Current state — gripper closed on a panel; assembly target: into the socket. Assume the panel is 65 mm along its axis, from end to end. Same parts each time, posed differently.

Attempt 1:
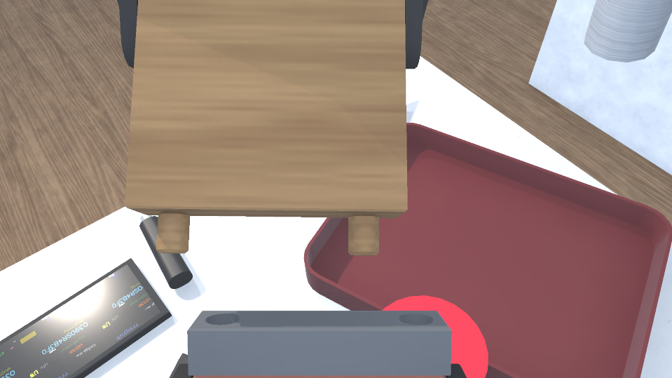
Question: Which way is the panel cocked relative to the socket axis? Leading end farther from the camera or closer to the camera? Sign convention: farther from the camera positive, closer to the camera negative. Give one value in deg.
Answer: -14

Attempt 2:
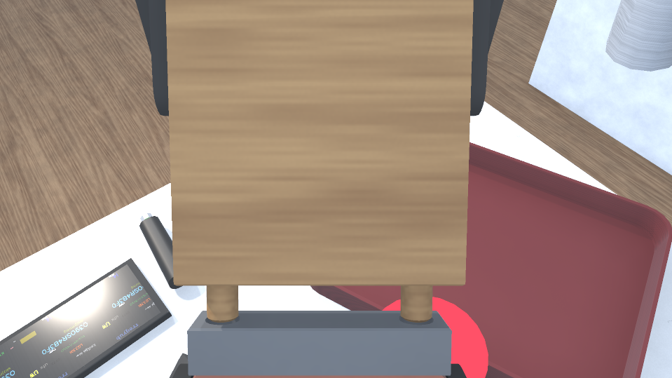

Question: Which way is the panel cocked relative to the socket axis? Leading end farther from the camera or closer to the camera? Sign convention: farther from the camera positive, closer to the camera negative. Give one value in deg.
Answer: 0
